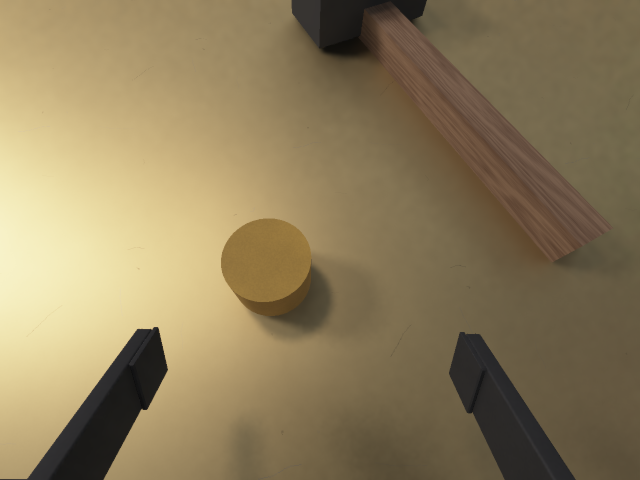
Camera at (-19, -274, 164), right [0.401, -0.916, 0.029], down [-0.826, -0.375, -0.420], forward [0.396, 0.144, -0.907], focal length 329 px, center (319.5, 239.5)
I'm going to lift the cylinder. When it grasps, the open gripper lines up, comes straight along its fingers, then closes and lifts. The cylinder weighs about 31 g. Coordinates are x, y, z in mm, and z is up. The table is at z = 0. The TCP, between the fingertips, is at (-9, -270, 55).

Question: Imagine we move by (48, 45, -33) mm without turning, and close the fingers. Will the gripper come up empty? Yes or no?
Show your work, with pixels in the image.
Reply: Open fingertips: (171, 221) and (360, 226)
Their height above the table: 22 mm
Way in: clear.
The fingers overlap it by 19 mm from their tips.
Width at the pads: 39 mm
Once gripped, the pads press on it about 10° from head-on.
Weight: about 31 g
Center of mass: (269, 268)
The pads can hold that.
Answer: No

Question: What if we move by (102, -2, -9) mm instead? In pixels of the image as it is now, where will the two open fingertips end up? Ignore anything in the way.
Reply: (305, 140) and (502, 145)

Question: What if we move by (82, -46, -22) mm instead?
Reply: (376, 224) and (574, 228)

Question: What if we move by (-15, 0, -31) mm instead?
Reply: (172, 397) and (412, 399)
